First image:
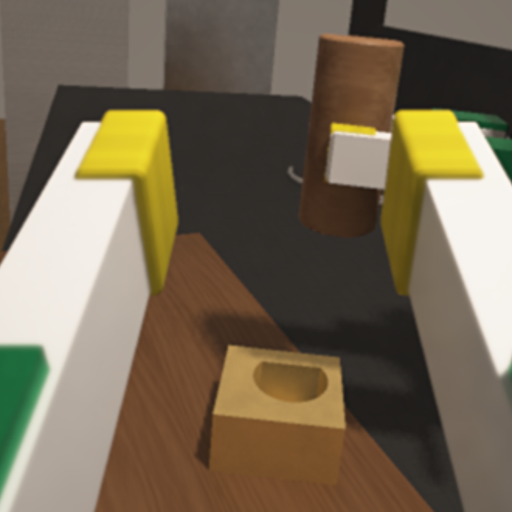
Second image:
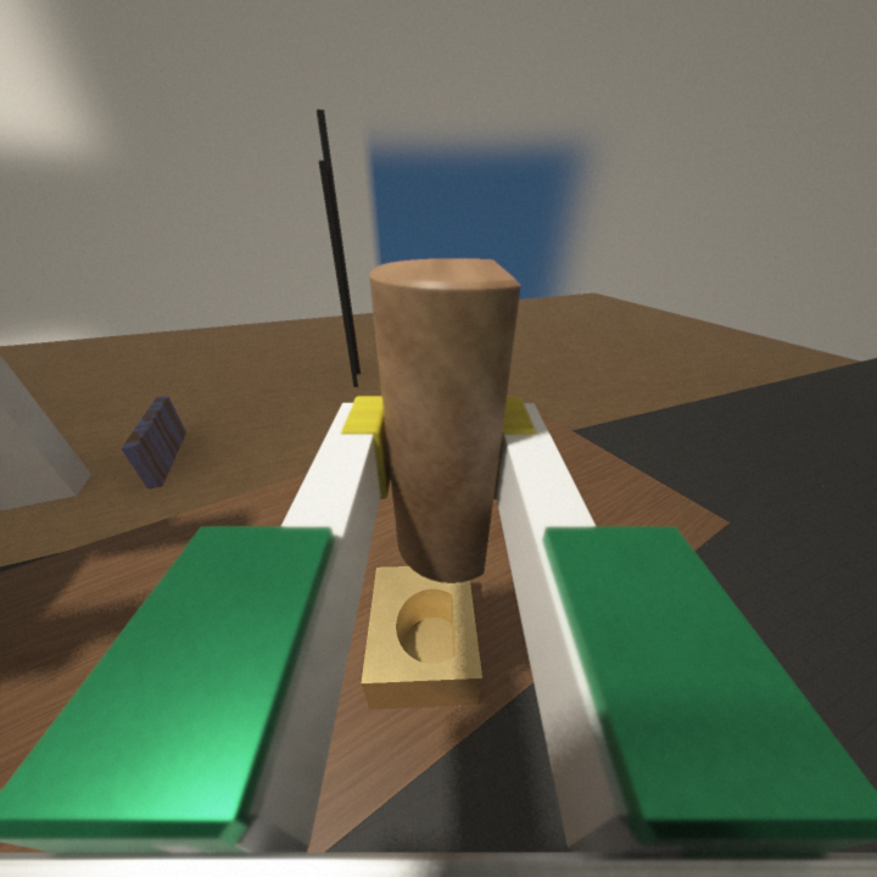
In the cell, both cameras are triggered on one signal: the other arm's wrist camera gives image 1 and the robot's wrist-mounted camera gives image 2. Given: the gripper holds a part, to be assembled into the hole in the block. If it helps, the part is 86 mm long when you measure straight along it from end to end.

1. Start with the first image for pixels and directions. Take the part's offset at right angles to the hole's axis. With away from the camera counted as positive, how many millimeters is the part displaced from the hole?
7.4 mm
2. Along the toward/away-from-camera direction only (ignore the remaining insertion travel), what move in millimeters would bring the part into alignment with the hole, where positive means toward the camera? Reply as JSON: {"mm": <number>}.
{"mm": 7.4}
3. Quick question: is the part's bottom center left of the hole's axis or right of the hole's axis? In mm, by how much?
Right, 12.9 mm
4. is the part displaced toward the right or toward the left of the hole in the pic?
toward the right
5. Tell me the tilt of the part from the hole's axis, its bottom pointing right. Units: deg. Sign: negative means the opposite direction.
0
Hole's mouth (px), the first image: [290, 377]
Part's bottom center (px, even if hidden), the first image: [336, 222]
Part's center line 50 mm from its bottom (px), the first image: [350, 120]
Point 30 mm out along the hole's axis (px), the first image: [296, 326]
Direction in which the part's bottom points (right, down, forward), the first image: [-0.09, 0.95, 0.31]
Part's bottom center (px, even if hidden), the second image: [449, 537]
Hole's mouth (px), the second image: [432, 623]
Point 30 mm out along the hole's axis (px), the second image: [432, 590]
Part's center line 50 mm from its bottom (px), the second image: [452, 416]
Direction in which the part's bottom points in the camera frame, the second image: [0.00, 0.83, 0.56]
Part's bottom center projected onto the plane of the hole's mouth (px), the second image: [446, 649]
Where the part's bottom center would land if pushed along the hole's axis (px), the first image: [316, 372]
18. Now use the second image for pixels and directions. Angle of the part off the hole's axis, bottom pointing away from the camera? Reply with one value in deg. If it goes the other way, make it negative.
0
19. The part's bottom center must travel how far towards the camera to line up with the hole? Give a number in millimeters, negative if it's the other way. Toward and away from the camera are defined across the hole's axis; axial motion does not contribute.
-13.1
